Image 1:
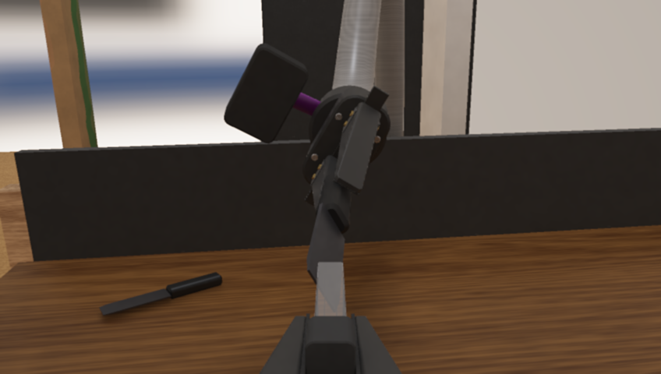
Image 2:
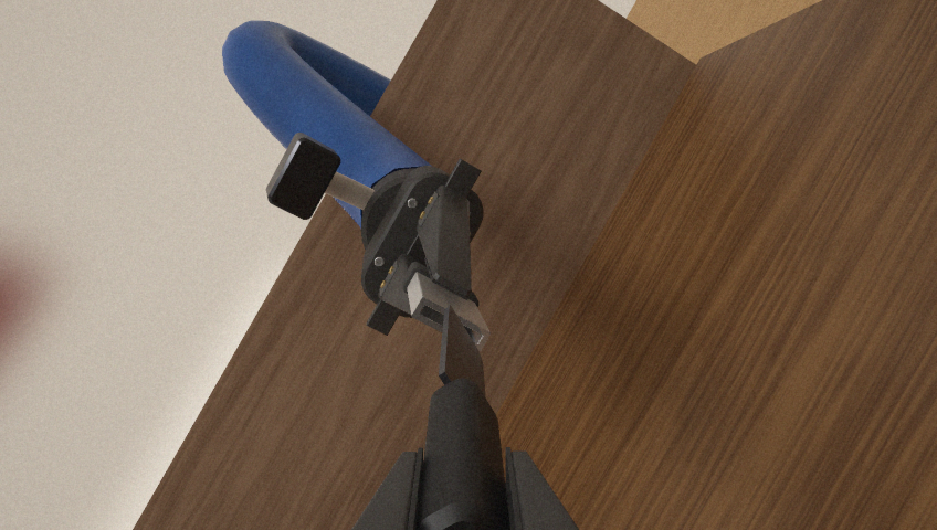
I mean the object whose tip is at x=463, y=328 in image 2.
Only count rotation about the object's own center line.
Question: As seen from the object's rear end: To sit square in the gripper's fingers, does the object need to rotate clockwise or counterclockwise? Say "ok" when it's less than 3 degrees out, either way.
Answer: clockwise

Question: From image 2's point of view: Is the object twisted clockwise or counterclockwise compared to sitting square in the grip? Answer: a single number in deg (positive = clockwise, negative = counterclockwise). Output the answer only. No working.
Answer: -30.1
